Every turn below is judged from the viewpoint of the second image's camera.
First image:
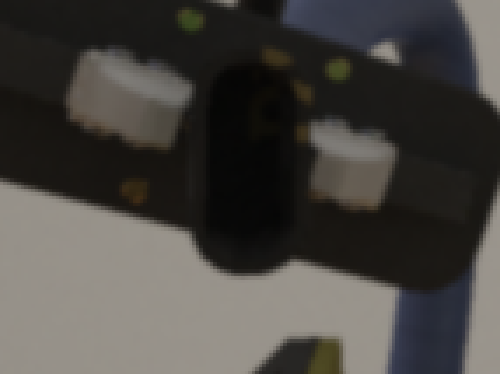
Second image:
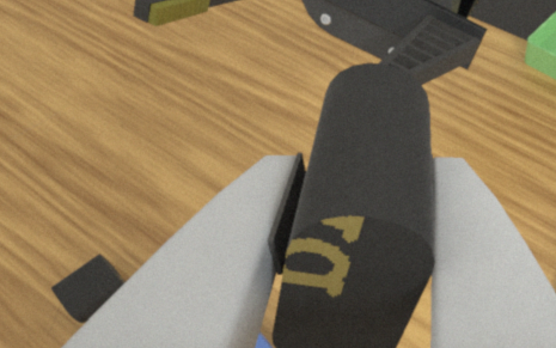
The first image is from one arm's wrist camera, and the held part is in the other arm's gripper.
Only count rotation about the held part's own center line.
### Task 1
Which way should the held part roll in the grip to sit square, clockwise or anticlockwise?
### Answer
Anticlockwise
